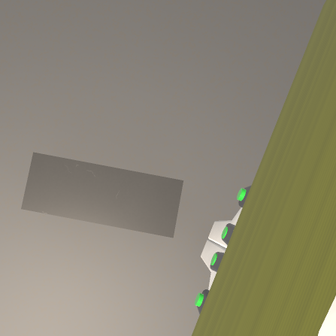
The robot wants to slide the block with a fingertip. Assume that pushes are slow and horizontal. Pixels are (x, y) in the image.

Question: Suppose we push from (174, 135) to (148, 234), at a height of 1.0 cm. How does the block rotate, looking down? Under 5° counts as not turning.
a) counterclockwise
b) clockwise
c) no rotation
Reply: b
